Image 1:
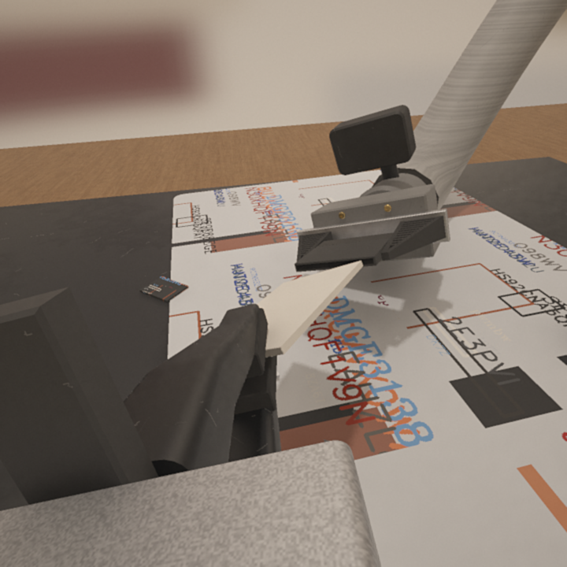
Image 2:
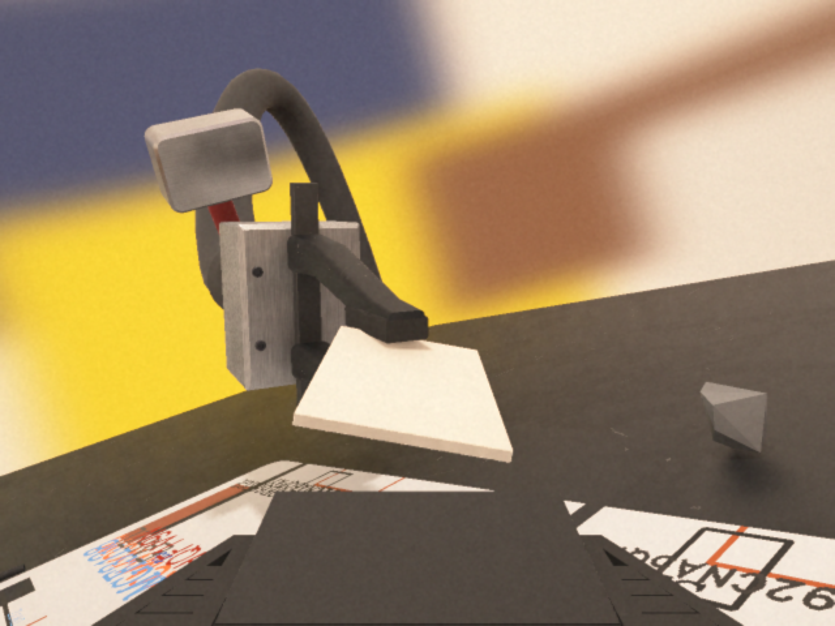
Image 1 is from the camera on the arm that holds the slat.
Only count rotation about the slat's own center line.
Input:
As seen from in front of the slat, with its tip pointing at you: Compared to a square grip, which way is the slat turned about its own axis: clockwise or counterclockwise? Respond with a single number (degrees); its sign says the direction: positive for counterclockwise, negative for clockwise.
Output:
-10
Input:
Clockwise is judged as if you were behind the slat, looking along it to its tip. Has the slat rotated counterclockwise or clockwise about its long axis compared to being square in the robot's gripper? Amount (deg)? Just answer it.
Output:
Counterclockwise, 10°
